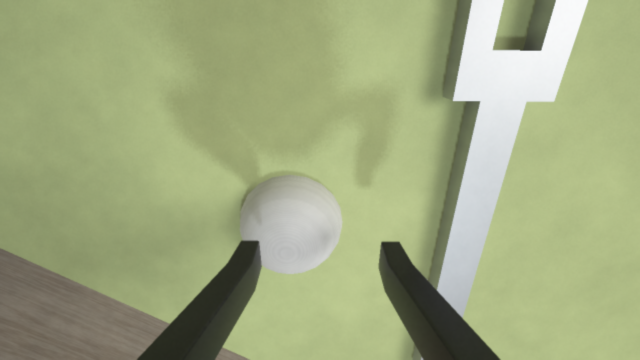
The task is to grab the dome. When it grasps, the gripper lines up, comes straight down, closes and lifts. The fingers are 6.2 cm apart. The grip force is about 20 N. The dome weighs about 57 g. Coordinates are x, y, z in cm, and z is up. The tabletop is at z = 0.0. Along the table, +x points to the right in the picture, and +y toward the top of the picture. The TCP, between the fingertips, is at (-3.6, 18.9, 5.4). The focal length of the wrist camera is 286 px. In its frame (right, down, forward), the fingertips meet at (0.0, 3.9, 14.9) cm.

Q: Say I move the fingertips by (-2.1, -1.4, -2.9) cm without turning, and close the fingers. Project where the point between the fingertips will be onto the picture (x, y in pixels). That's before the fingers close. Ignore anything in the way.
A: (287, 242)

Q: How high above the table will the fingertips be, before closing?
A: 2.5 cm

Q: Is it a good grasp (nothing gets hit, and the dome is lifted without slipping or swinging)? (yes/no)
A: no
